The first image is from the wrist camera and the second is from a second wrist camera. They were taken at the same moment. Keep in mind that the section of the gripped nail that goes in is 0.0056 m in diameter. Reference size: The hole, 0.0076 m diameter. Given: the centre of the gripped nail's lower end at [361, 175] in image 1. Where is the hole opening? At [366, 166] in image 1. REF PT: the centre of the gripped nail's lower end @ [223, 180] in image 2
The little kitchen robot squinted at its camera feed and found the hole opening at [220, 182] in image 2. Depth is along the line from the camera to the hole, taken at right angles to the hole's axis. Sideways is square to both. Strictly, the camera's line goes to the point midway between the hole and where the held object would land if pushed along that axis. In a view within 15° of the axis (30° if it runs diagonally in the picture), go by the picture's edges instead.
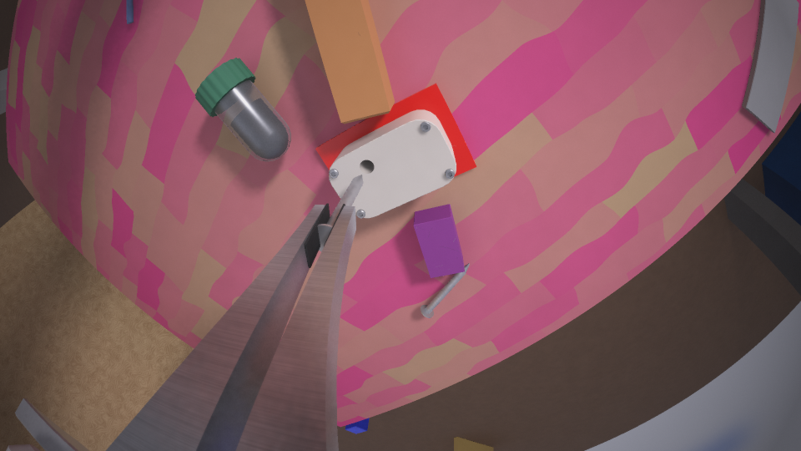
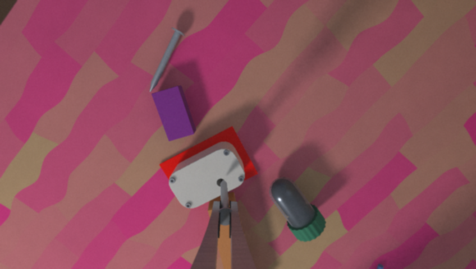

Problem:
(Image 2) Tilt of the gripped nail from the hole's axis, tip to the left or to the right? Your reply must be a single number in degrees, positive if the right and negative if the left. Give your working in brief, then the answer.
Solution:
Tip at [223, 180]
50 mm back along its center line: [225, 210]
If it were straight, that would be at [222, 211]
The difference has a component of 3.2 px to the right
At about 1.51 px/mm, that's 3.2 / 1.51 = 2.1 mm
Its back end leans asin(2.1 / 50) = 2° that way, so its tip points to the left
So: -2

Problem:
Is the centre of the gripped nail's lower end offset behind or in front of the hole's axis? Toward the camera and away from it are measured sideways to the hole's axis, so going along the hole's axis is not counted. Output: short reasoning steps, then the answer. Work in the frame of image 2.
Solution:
Image 2: tip at [223, 180], hole at [220, 182]
Image 1: tip at [361, 175], hole at [366, 166]
Let g be the gap along the axis, d the offset away from image 2's camera, and s the offset to the right in image 2
s ≈ 2.2 mm
In image 2 it looks -2.2 mm out along the axis: 0.41 g + 0.91 d - 0.01 s = -2.2
In image 1 it looks 5.0 mm out along the axis: 0.41 g - 0.85 d + 0.34 s = 5.0
Solving: g = 2.8 mm, d = -3.7 mm
So: in front
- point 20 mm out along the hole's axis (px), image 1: [359, 183]
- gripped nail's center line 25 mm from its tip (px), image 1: [348, 197]
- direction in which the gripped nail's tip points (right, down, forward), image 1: [0.12, -0.53, 0.84]
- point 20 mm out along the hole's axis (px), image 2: [220, 193]
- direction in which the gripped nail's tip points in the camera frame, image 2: [-0.07, -0.23, 0.97]
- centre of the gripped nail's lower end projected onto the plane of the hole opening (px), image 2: [223, 178]
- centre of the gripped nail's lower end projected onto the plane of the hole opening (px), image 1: [362, 173]

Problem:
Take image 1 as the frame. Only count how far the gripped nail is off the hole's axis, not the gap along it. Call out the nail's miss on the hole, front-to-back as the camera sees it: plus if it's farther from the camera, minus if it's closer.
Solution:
+4.2 mm

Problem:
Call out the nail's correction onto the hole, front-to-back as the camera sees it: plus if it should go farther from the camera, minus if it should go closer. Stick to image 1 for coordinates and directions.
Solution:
-4.2 mm
